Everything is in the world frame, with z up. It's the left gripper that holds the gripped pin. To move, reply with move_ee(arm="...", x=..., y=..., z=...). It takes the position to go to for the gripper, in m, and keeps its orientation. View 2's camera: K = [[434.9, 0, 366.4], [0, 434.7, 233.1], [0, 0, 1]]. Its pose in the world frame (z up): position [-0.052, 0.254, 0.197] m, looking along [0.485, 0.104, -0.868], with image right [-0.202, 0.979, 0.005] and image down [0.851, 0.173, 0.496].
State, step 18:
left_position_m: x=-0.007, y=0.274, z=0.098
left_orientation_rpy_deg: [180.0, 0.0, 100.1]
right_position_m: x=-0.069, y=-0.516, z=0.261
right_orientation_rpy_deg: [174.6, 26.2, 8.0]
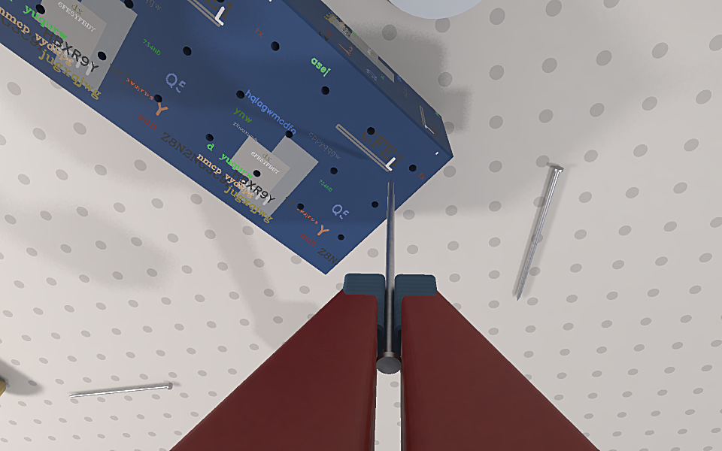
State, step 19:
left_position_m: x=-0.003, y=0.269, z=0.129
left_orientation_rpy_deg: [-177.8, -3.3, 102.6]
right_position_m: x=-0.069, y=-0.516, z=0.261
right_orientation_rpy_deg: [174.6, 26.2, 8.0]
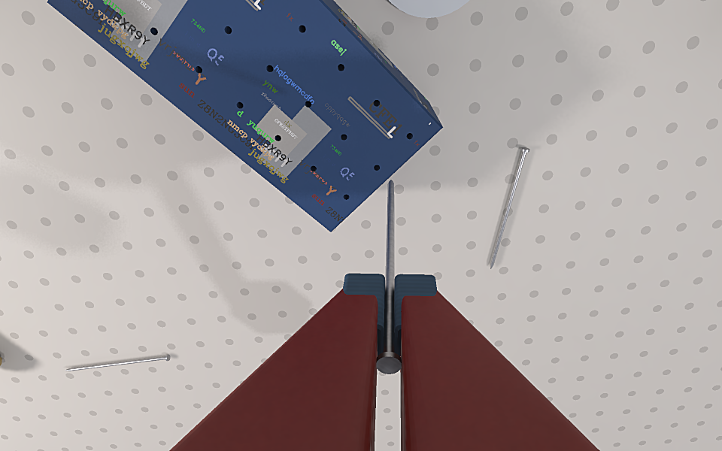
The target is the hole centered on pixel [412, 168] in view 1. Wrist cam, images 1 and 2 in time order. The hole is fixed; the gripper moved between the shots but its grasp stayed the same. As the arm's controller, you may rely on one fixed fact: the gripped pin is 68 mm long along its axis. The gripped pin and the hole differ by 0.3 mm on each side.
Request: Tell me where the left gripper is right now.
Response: x=-0.003, y=0.269, z=0.129

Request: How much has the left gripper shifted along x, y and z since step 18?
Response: x=0.004, y=-0.005, z=0.031

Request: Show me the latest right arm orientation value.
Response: [174.6, 26.2, 8.0]
